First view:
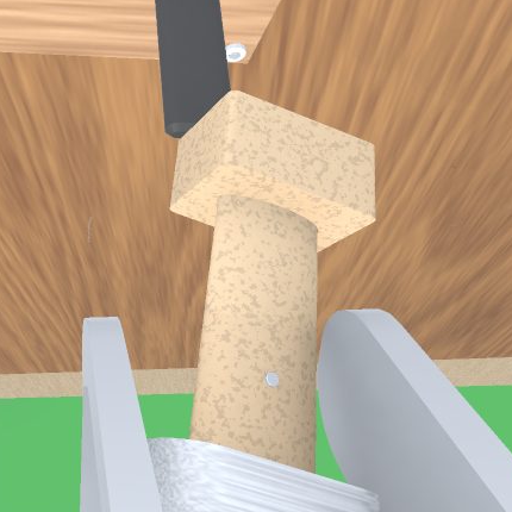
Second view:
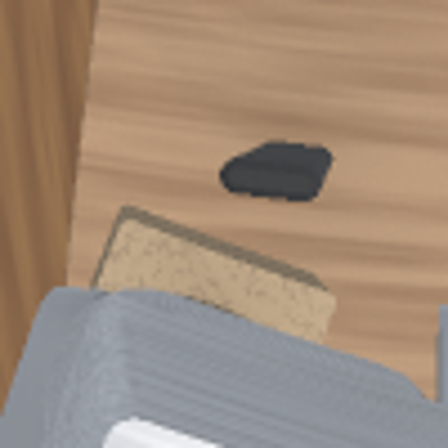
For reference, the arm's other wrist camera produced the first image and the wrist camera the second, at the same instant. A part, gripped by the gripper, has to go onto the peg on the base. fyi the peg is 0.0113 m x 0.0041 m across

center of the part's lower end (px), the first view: (272, 142)
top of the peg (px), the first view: (200, 135)
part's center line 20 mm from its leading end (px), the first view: (264, 272)
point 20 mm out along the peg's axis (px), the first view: (212, 250)
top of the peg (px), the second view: (269, 180)
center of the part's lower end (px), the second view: (197, 303)
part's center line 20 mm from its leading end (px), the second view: (212, 347)
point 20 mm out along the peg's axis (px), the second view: (255, 193)
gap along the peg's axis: 9 mm
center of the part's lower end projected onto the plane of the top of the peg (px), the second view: (207, 290)
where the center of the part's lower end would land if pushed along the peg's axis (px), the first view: (264, 88)

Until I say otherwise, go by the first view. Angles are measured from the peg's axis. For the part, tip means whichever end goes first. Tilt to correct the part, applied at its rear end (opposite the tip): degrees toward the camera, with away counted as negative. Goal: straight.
-6°

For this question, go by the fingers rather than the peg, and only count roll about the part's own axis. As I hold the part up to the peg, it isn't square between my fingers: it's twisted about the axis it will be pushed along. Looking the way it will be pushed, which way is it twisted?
Clockwise

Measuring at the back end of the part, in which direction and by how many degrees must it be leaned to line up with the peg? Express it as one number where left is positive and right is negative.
-10°

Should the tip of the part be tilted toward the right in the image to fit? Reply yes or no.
no

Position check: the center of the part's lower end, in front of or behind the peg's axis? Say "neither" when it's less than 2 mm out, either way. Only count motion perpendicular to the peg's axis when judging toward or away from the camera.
in front

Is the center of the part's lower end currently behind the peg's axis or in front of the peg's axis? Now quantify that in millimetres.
10 mm in front

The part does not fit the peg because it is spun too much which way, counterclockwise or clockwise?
clockwise

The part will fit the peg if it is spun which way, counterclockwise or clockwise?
counterclockwise

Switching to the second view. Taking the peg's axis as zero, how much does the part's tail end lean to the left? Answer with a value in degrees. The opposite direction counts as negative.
-11

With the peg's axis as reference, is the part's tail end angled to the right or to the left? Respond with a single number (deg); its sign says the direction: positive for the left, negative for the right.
-11
